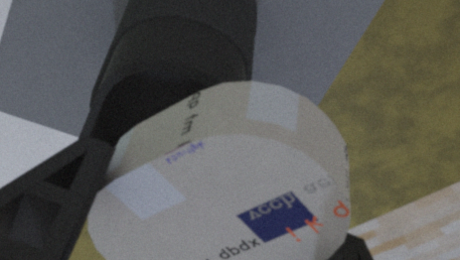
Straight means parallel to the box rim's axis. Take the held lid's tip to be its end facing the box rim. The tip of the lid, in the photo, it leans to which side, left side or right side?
right
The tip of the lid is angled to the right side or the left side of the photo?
It is angled to the right side.
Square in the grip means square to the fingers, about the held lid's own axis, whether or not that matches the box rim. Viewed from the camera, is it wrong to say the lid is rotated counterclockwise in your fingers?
Yes
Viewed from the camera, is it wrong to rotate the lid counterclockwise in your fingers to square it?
No
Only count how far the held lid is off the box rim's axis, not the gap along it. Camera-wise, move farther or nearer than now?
Farther
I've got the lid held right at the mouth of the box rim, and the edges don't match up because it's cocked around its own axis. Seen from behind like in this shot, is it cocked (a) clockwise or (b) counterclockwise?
a
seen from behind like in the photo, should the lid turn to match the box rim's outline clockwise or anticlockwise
anticlockwise
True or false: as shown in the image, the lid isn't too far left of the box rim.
True
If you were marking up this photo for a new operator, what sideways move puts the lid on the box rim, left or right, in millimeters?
Left, 15 mm
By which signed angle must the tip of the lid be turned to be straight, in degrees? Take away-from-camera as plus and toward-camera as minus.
+2°
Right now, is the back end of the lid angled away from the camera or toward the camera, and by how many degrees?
Away from the camera, 2 degrees
